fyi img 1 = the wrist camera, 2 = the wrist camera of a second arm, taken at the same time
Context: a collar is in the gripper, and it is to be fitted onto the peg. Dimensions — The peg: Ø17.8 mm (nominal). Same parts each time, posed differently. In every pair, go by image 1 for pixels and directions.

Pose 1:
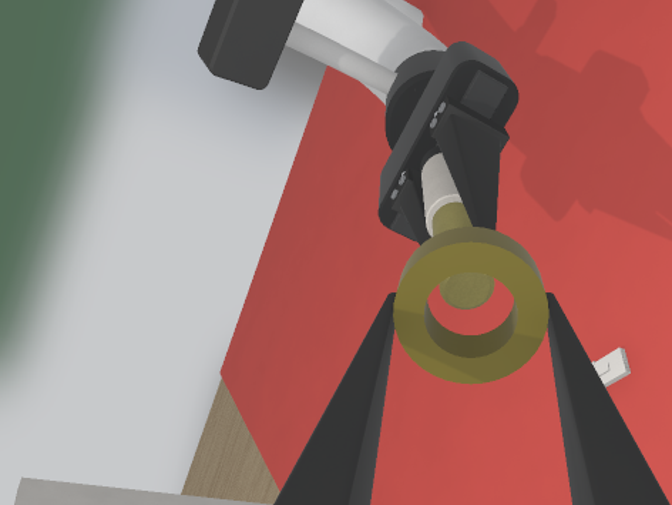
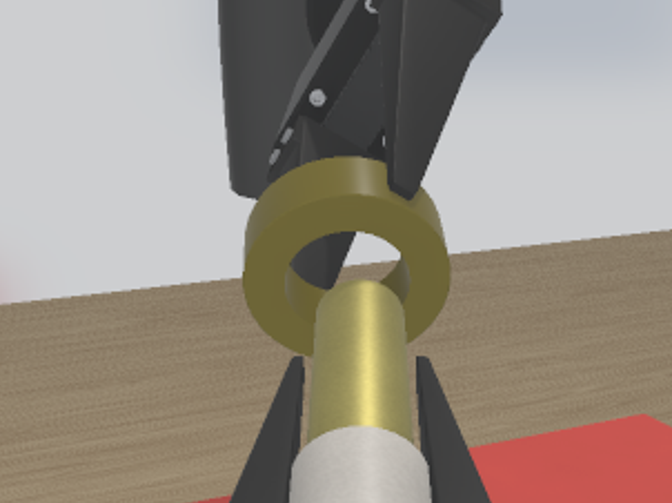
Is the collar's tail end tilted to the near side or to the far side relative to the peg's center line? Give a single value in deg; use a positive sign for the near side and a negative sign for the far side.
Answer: 8
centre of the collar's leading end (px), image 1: (470, 296)
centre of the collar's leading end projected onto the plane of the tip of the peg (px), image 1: (467, 280)
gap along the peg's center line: 9.9 mm

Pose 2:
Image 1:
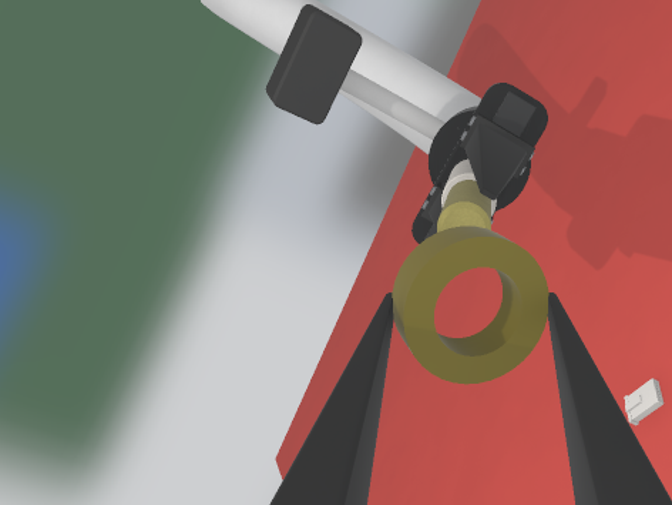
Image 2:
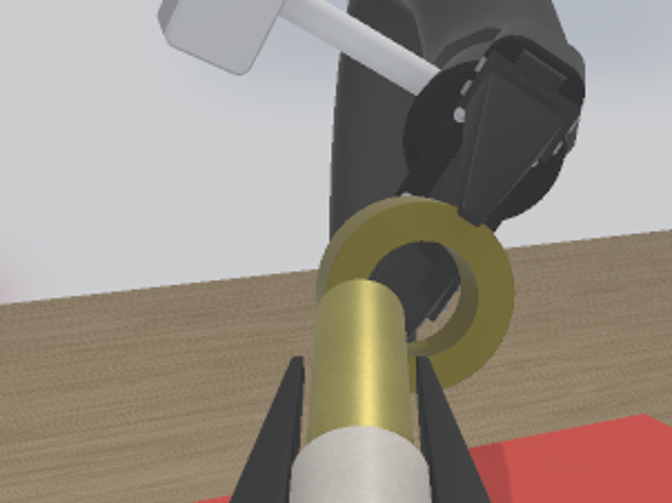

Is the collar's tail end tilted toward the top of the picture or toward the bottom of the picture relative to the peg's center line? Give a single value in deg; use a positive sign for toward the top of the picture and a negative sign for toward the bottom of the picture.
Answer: 0
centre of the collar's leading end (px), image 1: (462, 297)
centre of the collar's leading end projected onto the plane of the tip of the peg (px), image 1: (464, 277)
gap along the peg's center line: 20.9 mm

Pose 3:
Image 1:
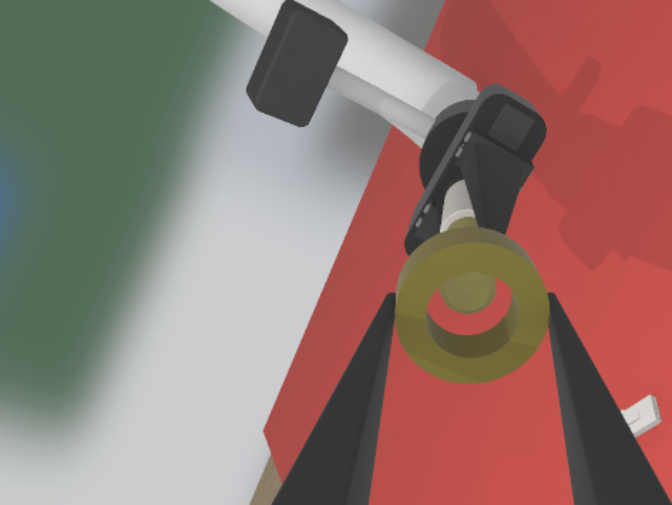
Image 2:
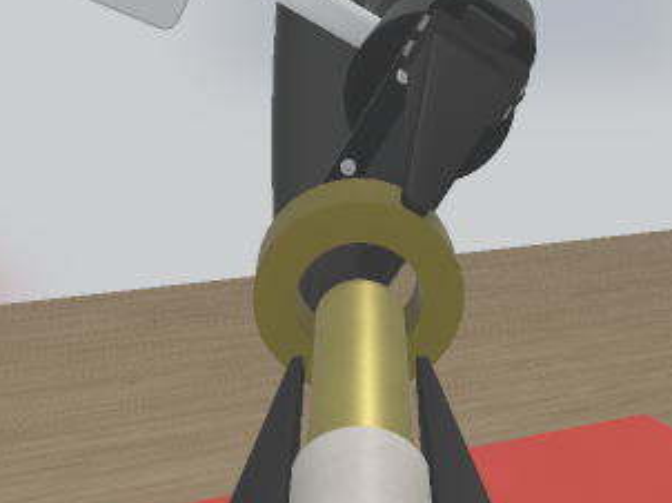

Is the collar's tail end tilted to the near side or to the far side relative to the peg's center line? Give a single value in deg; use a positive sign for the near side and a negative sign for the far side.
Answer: 0
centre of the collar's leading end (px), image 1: (468, 295)
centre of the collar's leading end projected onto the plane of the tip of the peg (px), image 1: (468, 289)
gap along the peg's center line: 4.9 mm

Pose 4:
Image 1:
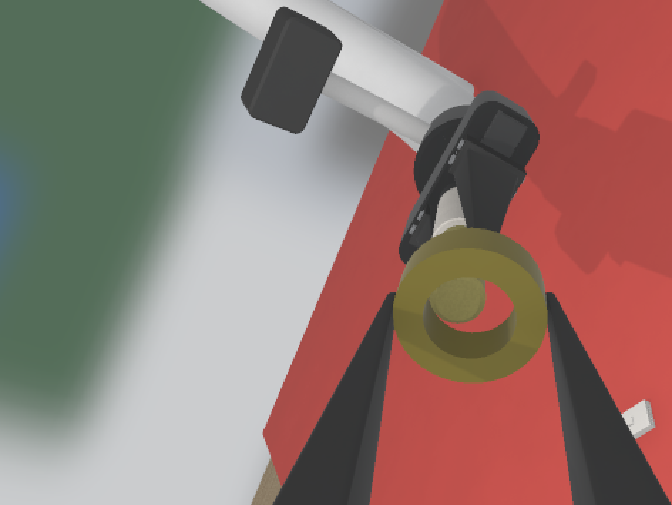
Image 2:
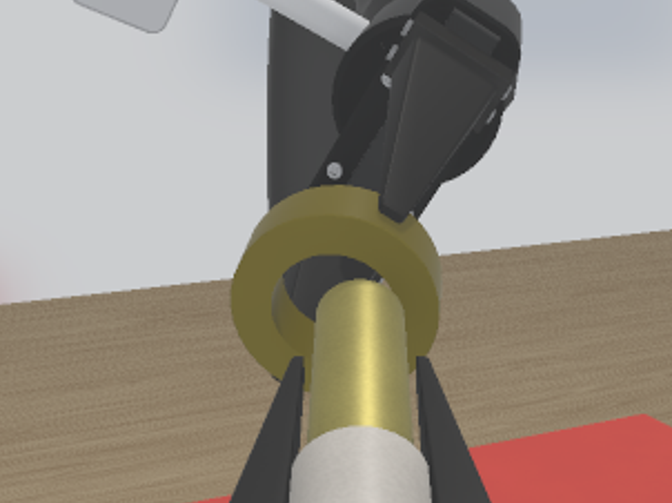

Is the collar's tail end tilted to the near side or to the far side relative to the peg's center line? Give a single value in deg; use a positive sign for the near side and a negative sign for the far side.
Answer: -5
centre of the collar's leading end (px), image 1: (472, 295)
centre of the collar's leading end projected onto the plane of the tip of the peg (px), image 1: (472, 289)
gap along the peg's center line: 4.7 mm

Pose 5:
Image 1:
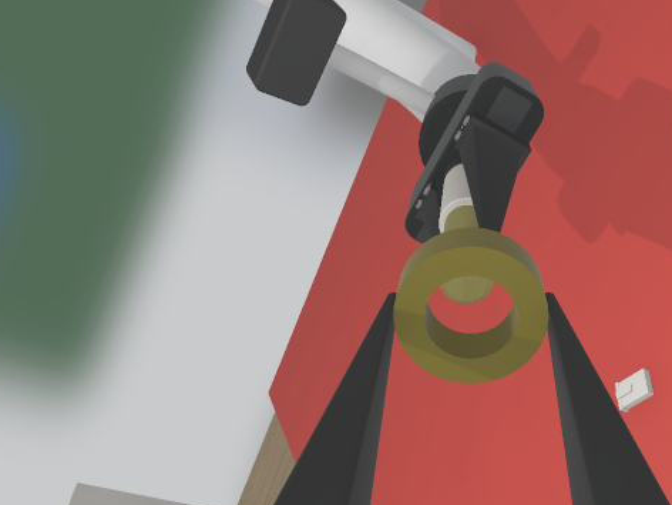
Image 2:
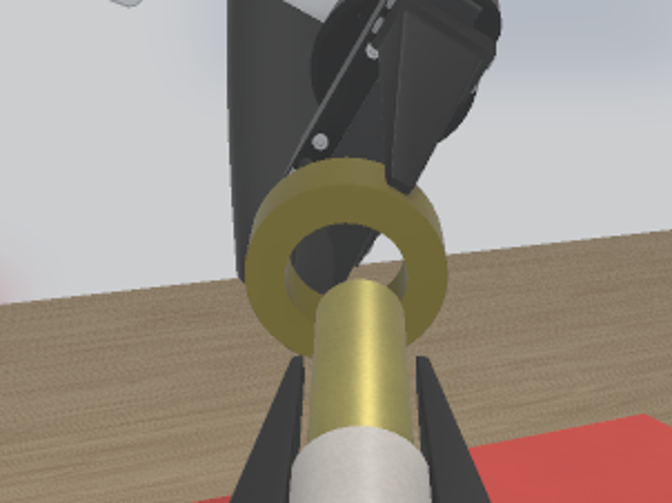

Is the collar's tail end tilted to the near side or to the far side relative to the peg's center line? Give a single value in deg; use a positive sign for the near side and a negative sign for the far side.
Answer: 0
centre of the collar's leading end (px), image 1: (470, 295)
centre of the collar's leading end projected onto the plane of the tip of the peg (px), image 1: (470, 274)
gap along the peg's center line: 14.8 mm

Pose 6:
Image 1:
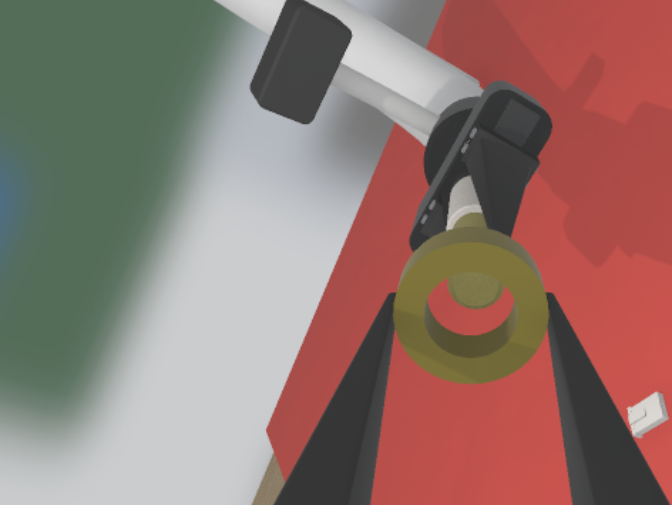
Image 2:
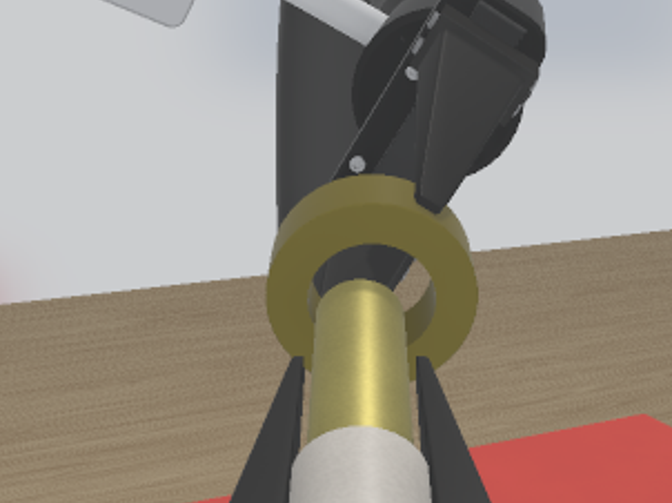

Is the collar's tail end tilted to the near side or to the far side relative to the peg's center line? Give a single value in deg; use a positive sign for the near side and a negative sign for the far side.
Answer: 0
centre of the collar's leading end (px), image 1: (470, 296)
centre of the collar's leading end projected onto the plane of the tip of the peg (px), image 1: (470, 290)
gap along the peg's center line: 4.2 mm
